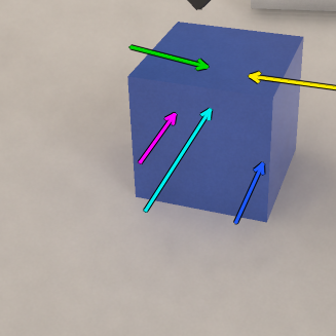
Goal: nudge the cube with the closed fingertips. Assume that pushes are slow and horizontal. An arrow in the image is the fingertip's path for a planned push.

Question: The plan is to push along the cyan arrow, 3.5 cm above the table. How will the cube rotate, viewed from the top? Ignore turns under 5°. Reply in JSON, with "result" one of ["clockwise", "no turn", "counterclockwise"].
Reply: {"result": "no turn"}
